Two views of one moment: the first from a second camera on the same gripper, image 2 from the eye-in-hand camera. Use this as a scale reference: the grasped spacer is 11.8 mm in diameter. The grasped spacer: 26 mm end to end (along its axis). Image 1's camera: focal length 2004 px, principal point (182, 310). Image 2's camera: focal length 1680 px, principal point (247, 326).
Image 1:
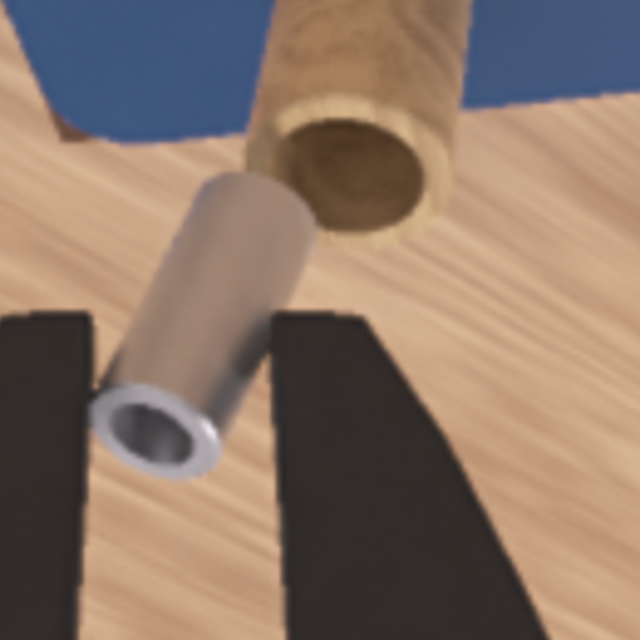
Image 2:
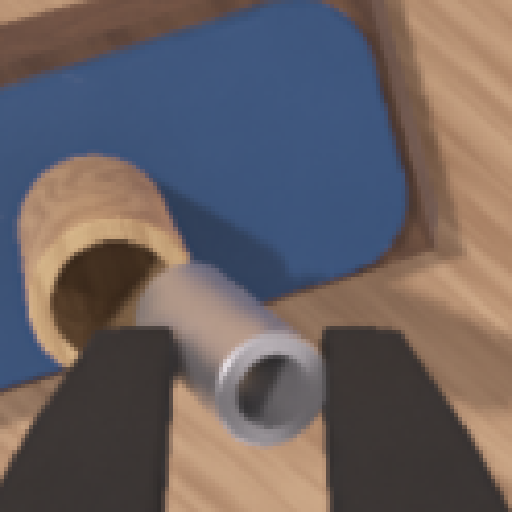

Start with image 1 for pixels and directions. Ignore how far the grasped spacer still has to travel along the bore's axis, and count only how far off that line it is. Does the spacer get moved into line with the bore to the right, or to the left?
right
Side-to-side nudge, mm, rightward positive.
7.4 mm
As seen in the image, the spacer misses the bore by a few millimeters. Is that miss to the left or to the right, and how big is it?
To the left, 7.4 mm
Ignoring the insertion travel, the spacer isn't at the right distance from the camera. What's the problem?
It's too far from the camera.
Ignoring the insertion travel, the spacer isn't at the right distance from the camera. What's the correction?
Bring it closer to the camera.
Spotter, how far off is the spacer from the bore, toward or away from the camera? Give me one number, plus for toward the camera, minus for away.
-0.9 mm
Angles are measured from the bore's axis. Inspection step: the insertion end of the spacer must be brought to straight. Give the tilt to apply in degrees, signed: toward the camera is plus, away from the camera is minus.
-2°
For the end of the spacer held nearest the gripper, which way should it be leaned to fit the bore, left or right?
right
